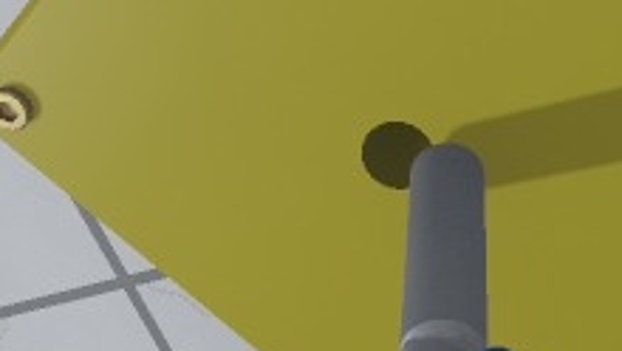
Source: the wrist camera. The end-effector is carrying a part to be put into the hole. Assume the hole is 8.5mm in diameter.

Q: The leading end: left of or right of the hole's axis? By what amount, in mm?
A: right, 5.9 mm

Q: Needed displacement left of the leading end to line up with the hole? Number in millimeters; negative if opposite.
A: 5.9

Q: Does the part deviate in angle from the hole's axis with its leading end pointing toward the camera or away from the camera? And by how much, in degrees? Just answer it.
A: toward, 1°

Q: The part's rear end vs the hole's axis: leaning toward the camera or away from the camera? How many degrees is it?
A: away, 1°

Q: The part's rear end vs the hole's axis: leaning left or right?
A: right

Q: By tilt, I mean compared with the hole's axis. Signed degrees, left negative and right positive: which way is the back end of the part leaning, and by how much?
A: +7°
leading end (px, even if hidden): (447, 171)
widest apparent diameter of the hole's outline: 75 px
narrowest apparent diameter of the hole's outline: 66 px
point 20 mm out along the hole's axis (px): (368, 249)
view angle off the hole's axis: 29°
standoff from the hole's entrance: 1.8 mm
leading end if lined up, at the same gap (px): (395, 163)
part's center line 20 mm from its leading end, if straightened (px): (423, 268)
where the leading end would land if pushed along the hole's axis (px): (449, 164)
